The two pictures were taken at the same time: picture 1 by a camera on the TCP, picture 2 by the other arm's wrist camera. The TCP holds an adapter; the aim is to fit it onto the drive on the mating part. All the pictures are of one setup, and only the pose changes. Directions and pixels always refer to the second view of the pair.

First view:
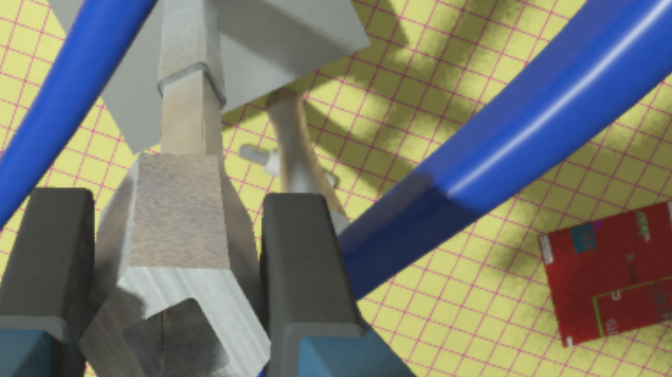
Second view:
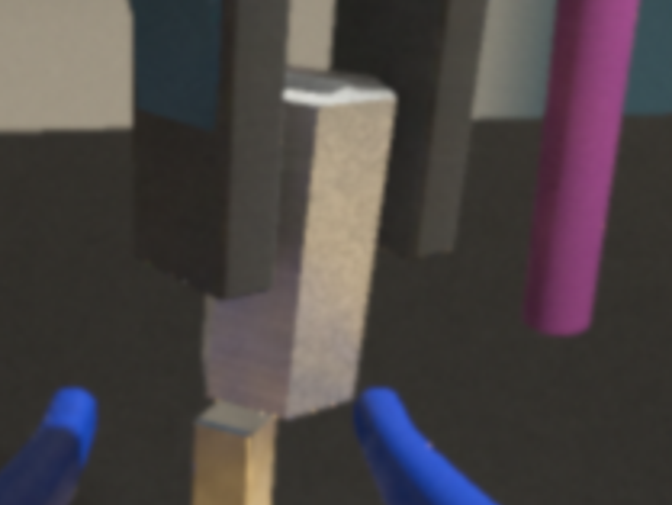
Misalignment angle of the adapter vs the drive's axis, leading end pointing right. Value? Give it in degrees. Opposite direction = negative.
-2

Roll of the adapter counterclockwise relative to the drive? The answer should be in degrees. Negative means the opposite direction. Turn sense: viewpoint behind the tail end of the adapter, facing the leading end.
1
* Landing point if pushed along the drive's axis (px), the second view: (272, 422)

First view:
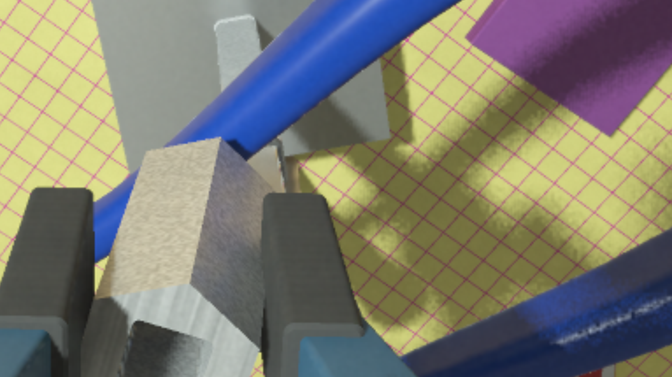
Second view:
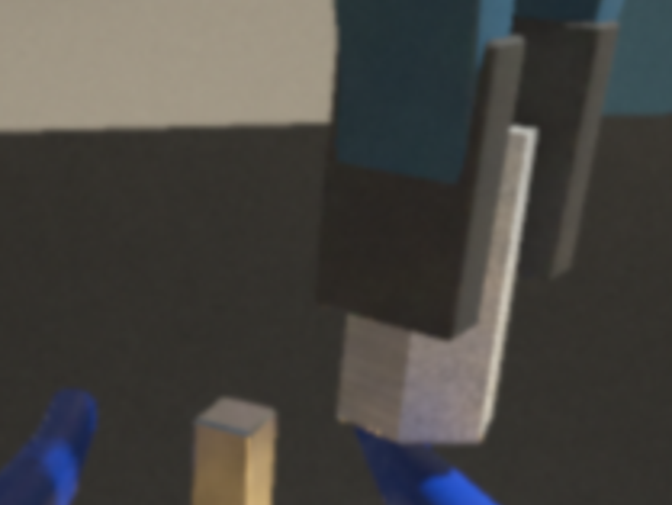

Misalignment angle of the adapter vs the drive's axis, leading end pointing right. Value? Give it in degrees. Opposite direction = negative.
-1

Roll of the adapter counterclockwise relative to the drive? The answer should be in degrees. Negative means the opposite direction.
-26
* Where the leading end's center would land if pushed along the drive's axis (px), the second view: (413, 427)
